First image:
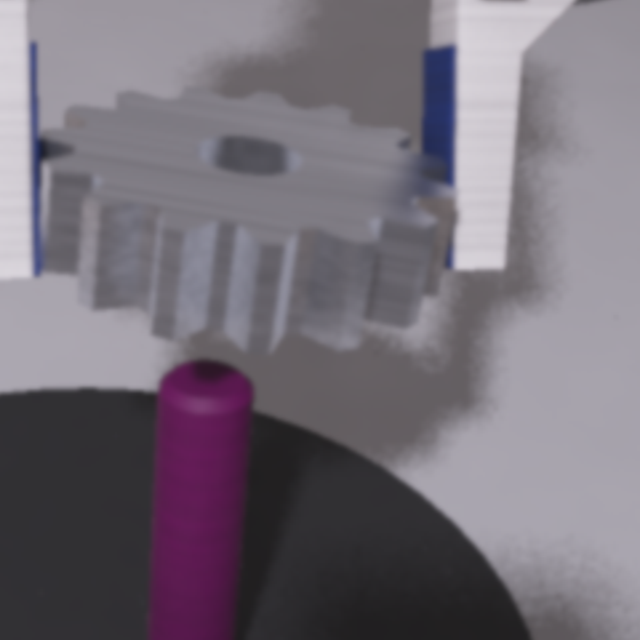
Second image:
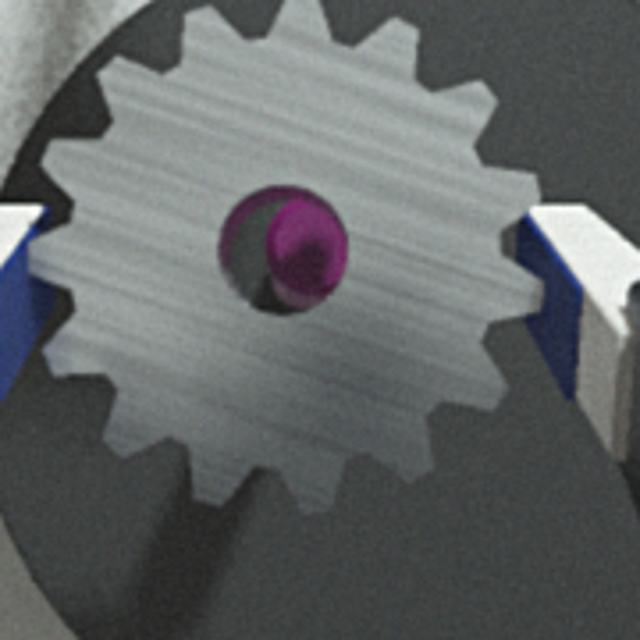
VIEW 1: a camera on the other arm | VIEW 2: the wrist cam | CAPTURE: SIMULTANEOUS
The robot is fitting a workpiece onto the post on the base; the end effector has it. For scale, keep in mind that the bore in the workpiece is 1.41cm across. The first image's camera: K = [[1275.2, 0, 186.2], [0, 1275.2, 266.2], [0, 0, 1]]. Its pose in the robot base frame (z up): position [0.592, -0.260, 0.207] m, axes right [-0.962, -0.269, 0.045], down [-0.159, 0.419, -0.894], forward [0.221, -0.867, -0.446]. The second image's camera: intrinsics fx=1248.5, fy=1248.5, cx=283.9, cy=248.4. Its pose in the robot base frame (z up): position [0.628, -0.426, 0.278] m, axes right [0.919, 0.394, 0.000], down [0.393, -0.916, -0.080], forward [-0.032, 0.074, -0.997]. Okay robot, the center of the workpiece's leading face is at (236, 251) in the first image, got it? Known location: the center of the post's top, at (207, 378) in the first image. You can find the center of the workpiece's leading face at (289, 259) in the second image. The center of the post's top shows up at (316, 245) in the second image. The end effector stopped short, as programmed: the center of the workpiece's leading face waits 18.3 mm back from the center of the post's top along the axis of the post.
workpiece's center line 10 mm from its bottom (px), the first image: (245, 185)
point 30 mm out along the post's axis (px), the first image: (219, 183)
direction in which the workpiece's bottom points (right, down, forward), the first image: [-0.10, 0.89, 0.44]
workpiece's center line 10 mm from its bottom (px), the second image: (284, 252)
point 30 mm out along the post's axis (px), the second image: (323, 222)
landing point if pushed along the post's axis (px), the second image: (288, 269)
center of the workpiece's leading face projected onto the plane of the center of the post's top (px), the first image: (229, 365)
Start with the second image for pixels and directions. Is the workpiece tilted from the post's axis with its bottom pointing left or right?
right
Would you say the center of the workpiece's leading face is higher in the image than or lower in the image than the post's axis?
lower
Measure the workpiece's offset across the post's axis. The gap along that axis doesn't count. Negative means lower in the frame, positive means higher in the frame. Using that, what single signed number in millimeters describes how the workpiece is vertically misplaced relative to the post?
-3.3 mm
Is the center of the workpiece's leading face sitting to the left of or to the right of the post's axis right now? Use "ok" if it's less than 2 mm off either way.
left
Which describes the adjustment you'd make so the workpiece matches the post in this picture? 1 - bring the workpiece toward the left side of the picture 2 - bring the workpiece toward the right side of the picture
2
